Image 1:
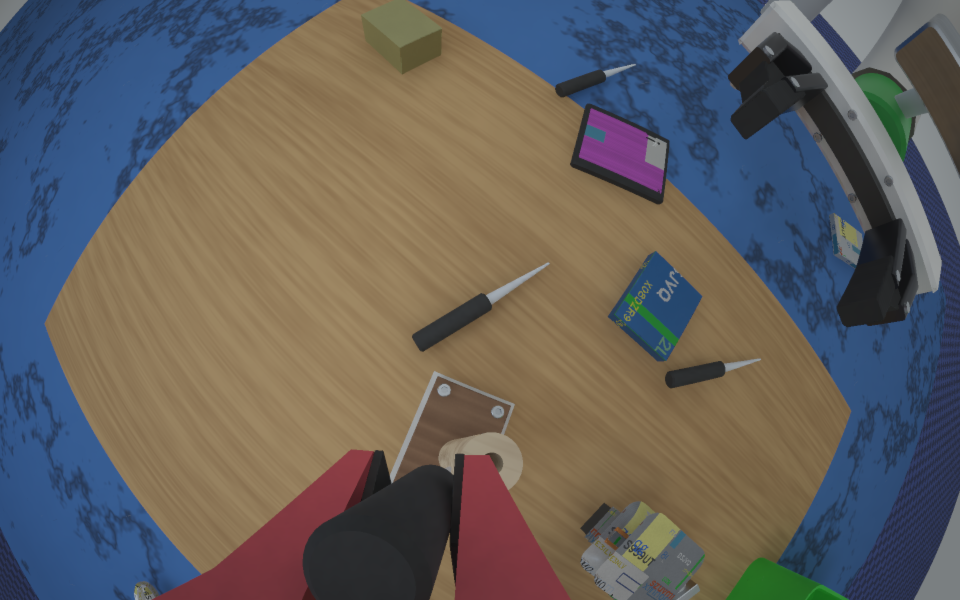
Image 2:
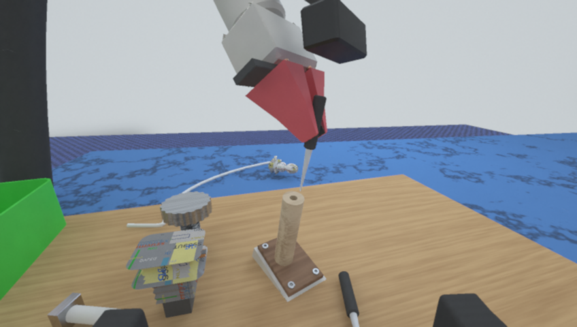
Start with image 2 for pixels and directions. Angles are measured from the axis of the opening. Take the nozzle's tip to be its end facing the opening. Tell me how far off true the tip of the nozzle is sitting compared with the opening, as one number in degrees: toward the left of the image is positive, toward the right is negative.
2°

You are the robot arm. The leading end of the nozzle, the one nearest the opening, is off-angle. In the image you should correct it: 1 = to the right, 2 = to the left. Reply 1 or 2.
1

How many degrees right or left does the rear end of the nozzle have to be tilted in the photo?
2° left.

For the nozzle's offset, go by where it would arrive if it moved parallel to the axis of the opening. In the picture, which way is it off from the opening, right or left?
right

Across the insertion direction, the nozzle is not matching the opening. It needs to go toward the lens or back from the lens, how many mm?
Toward the lens, 11 mm.

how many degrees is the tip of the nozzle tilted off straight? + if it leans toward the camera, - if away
+11°

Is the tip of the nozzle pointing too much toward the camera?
Yes

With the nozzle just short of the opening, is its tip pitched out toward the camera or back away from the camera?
Out toward the camera
